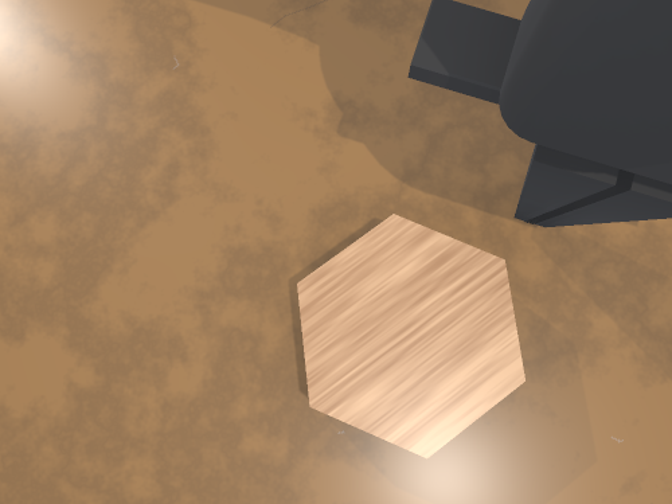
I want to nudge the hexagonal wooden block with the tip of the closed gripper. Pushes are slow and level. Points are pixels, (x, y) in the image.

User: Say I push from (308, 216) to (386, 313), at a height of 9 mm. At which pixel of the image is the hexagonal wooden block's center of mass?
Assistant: (405, 335)

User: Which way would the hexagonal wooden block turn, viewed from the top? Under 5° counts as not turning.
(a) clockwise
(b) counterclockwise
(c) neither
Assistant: c
